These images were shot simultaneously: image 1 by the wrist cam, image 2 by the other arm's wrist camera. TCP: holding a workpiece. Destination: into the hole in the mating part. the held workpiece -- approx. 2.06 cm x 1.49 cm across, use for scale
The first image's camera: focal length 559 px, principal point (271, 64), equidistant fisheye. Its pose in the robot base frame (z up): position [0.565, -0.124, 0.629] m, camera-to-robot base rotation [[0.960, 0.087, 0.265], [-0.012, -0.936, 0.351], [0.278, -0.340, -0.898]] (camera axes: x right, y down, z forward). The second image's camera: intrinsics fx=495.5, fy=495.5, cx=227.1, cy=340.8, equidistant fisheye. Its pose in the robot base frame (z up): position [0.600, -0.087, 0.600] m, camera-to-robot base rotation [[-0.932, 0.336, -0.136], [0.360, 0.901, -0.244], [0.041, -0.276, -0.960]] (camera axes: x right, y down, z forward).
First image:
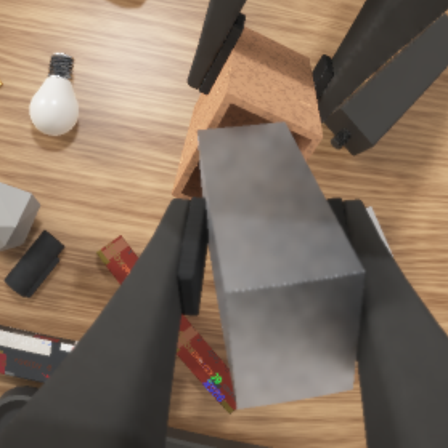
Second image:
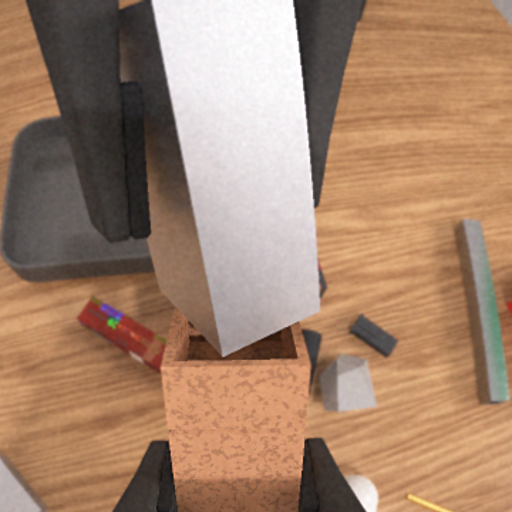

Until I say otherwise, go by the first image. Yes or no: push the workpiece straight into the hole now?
No. Tilt the workpiece's tail end 10 deg left and 6 deg to the far side, pivoting on its tip. Twist it 29 deg clockwise, as seen from its tail end. Then slide it straight in.

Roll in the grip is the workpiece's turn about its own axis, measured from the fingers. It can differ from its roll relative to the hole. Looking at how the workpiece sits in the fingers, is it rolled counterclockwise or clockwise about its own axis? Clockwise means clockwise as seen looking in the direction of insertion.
Counterclockwise
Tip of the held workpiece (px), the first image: (243, 179)
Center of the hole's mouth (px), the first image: (244, 167)
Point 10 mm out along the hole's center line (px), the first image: (242, 200)
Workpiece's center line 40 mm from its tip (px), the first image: (294, 342)
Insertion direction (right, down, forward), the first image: [0.00, -0.38, 0.92]
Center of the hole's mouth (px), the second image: (234, 322)
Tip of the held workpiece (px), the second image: (234, 299)
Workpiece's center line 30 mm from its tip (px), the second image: (197, 87)
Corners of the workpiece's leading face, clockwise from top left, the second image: (159, 290), (242, 256), (320, 311), (223, 357)
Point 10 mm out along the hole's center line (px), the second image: (233, 257)
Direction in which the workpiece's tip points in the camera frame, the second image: [0.15, 0.78, 0.60]
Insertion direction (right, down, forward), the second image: [0.02, 0.88, 0.48]
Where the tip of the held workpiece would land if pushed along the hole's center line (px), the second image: (234, 322)
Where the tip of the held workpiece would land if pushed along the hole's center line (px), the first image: (244, 167)
